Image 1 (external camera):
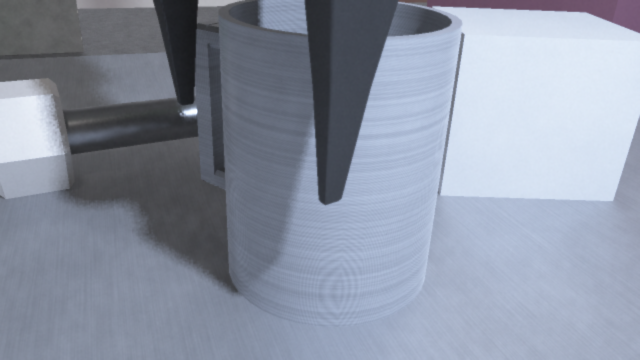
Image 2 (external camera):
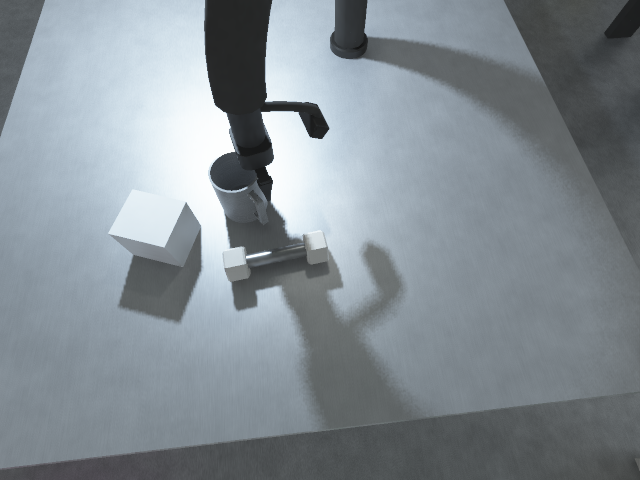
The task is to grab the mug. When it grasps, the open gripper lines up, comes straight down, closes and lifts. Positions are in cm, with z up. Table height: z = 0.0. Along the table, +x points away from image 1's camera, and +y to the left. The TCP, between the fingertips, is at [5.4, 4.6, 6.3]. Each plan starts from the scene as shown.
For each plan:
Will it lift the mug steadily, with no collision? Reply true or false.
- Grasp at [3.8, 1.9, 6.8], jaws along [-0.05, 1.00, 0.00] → false
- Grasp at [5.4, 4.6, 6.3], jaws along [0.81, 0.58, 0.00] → false
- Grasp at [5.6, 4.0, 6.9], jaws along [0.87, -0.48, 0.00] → true
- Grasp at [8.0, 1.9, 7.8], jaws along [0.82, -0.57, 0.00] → true
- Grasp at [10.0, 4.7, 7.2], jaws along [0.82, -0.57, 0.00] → true
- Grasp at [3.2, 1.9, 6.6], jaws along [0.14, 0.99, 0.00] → false
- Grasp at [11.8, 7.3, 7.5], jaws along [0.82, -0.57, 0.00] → true
